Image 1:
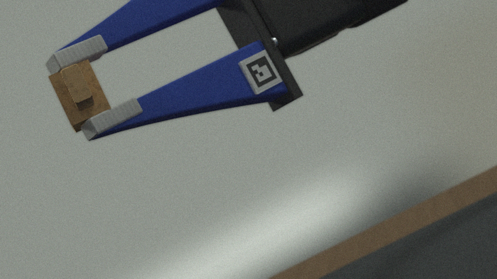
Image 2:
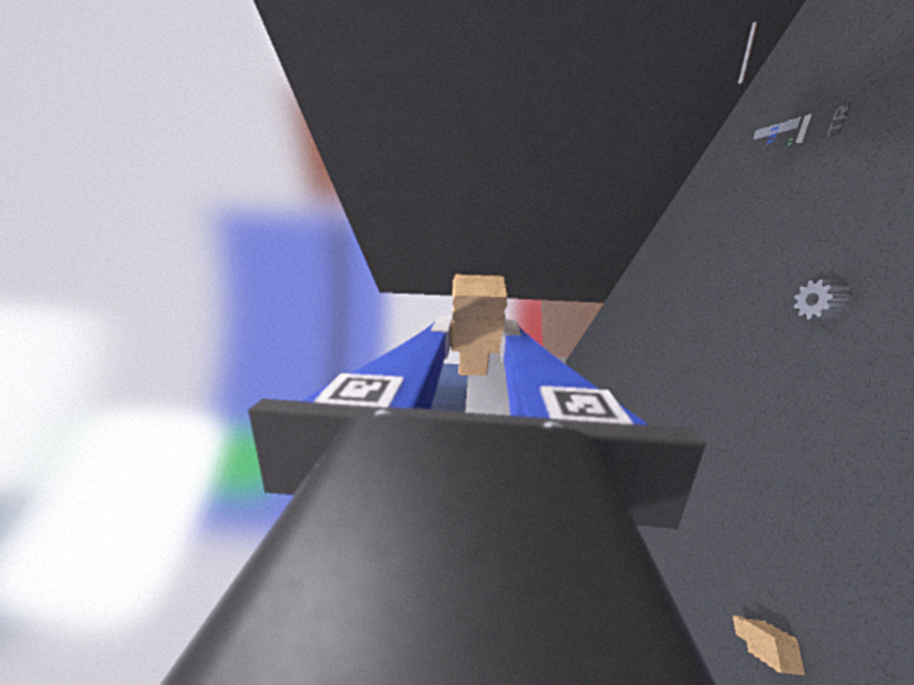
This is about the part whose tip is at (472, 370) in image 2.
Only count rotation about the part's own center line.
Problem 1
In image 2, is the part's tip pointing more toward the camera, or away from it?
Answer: Away
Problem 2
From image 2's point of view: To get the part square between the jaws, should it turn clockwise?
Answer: Yes
